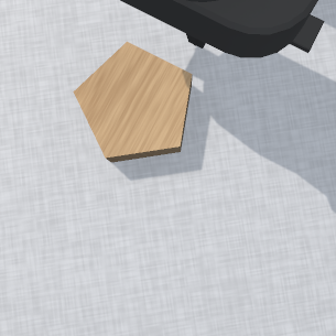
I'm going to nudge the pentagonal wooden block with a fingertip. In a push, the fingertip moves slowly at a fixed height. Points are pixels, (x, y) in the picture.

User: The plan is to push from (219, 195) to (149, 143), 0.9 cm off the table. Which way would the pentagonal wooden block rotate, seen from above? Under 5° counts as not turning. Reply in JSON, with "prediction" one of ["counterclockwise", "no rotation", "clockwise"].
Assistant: {"prediction": "clockwise"}
